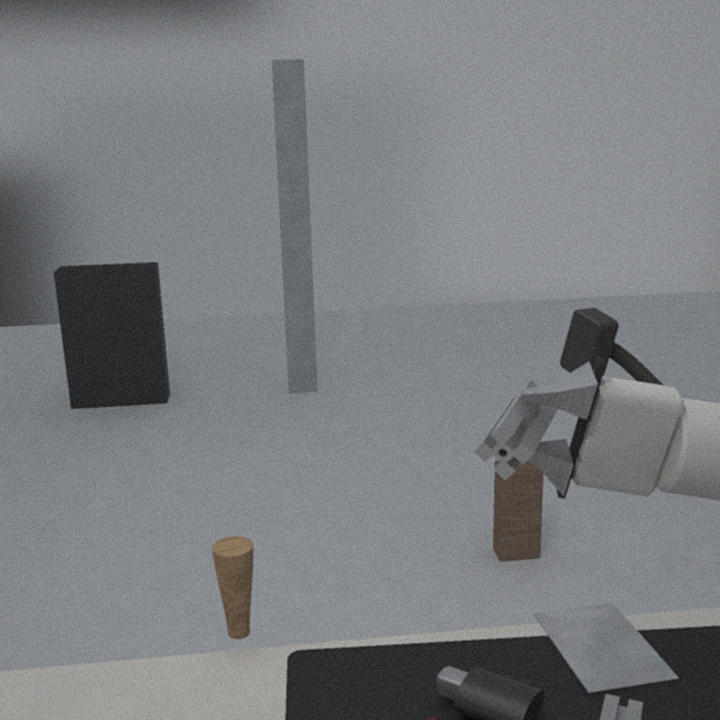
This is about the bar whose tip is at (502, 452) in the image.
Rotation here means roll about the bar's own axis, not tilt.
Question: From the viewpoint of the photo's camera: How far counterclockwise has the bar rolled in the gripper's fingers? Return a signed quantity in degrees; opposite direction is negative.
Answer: -27
